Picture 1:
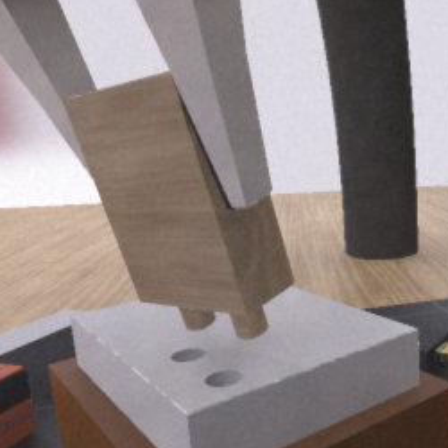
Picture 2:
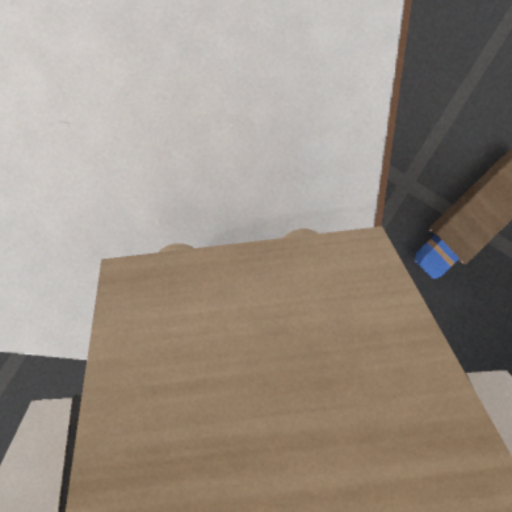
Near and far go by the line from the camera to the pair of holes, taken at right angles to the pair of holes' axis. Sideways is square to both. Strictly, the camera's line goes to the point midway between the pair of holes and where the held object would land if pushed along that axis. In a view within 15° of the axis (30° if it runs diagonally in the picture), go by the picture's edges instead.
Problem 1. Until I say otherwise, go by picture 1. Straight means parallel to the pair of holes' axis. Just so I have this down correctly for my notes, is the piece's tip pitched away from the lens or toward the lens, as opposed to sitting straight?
Away
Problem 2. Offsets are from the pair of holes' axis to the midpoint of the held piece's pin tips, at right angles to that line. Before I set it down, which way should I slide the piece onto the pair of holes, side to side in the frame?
Left
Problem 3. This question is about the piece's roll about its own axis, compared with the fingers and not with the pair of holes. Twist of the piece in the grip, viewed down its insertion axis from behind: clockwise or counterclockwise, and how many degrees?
Counterclockwise 3°
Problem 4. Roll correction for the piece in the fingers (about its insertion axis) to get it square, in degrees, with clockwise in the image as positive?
3°
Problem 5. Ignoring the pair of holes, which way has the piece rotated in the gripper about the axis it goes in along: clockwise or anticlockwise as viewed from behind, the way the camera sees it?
anticlockwise
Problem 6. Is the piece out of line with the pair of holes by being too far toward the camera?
No
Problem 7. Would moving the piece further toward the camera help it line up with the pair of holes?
Yes
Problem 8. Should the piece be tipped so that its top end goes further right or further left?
right
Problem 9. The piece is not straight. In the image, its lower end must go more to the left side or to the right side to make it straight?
left
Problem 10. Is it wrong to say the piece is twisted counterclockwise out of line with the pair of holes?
No
